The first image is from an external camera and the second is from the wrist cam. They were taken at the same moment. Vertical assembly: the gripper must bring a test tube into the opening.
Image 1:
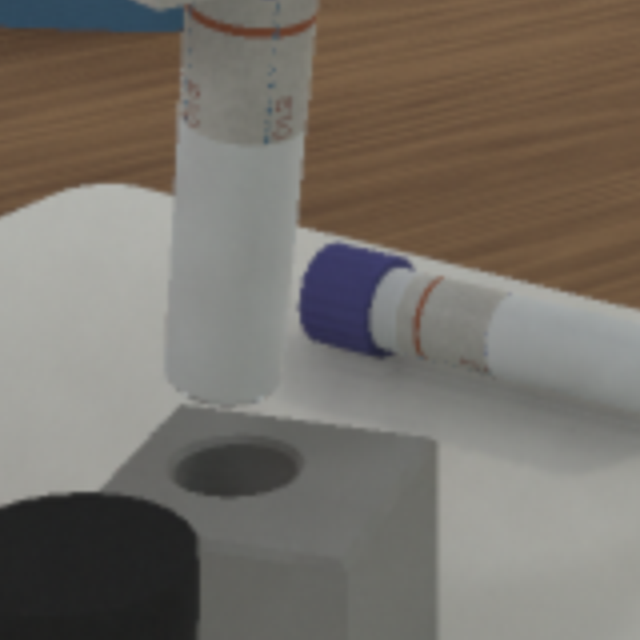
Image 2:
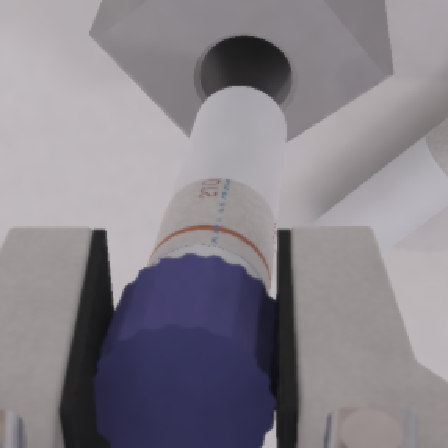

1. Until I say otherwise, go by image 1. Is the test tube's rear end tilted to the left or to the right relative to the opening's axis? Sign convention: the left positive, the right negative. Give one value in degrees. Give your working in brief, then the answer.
Tip at x=222, y=377
30 mm back along its center line: x=240, y=141
If it were straight, that would be at x=210, y=124
The difference has a component of 29.5 px to the right
At about 9.37 px/mm, that's 29.5 / 9.37 = 3.1 mm
Its rear end leans asin(3.1 / 30) = 6° that way, so its tip points to the left
=> -6
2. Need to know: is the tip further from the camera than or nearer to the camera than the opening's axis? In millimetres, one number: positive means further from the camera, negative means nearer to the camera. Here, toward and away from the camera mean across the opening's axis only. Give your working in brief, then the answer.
Image 1: tip at x=222, y=377, opening at x=235, y=465
Image 2: tip at x=241, y=127, opening at x=245, y=80
Let g be the gap along the axis, d the offset away from image 1's camera, and s the offset to the right in image 1
s ≈ -0.9 mm
In image 1 it looks 10.0 mm out along the axis: 0.89 g + 0.45 d = 10.0
In image 2 it looks 6.9 mm out along the axis: 0.49 g + 0.8 d - 0.33 s = 6.9
Solving: g = 10.2 mm, d = 2.0 mm
=> 2.0
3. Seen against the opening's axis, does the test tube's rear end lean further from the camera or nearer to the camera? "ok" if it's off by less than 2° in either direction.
Nearer
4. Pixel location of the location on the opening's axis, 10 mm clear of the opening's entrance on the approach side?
x=231, y=386
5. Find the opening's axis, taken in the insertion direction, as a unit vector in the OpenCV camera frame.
[-0.01, 0.88, 0.47]
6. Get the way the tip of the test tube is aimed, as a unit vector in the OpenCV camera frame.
[-0.13, 0.80, 0.58]
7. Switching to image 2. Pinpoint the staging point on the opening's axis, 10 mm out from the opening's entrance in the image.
x=242, y=114
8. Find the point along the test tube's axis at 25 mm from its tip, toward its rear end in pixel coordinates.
x=225, y=200
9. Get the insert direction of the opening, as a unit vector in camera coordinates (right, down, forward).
[0.02, -0.58, 0.81]
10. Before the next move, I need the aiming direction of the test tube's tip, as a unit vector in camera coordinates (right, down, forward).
[0.04, -0.42, 0.91]
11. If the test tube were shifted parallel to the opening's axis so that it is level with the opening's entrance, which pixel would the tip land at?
x=245, y=92
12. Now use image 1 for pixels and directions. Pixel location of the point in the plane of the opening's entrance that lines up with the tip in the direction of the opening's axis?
x=226, y=458
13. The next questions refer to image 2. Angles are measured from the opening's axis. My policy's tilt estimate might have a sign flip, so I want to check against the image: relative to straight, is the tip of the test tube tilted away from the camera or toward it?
The tip is tilted away from the camera.
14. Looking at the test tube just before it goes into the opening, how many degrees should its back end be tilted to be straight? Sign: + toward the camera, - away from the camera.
-10°
